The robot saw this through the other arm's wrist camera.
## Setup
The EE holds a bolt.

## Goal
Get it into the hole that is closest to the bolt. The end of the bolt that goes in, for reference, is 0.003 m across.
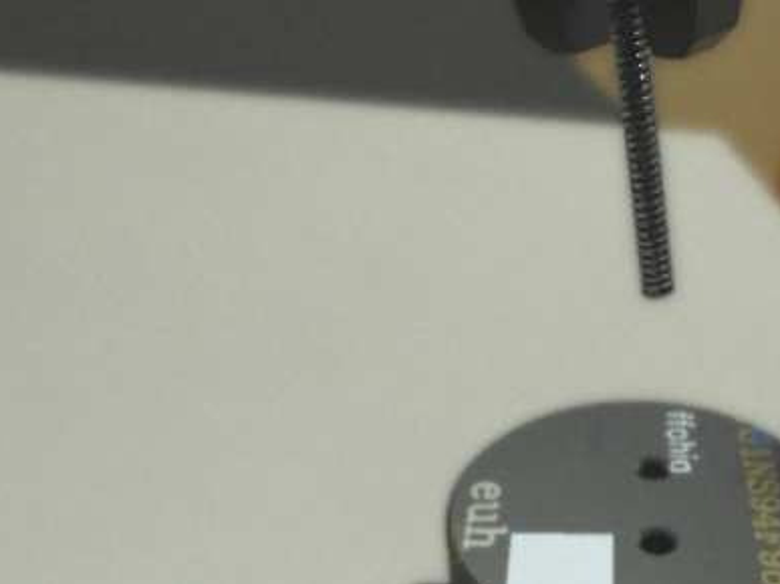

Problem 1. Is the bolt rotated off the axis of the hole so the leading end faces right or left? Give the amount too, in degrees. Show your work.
Leading end at (658, 293)
20 mm back along its center line: (629, 29)
If it were straight, that would be at (675, 35)
The difference has a component of 47.2 px left
At about 14.35 px/mm, that's 47.2 / 14.35 = 3.3 mm
Its rear end leans asin(3.3 / 20) = 9° that way, so its leading end points right
Answer: 9° right
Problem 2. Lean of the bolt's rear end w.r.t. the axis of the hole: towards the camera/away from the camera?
away
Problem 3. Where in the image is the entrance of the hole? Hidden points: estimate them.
(657, 540)
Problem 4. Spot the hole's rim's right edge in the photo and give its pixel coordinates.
(674, 542)
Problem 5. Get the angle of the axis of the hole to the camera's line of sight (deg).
49
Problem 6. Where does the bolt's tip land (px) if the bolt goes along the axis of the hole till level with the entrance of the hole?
(642, 543)
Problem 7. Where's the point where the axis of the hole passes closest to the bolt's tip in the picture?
(676, 291)
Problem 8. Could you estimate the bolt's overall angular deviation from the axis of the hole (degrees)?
11
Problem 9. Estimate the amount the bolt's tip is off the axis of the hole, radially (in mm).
1.5
